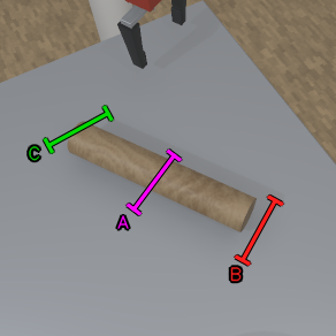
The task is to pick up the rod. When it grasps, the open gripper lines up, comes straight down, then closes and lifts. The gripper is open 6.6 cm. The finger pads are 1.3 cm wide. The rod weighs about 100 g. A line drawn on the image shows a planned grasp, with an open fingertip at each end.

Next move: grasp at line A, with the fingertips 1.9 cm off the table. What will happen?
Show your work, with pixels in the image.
Open fingertips: (133, 209) and (174, 155)
Way in: clear.
The fingers overlap it by 1.5 cm from their tips.
Width at the pads: 3.3 cm
Once gripped, the pads press on it about 10° from head-on.
Weight: about 100 g
Center of mass: (159, 174), 0.1 cm horizontally from the middle of where it's gripped
The pads can hold that.
Answer: It's held firmly, and lifts cleanly.
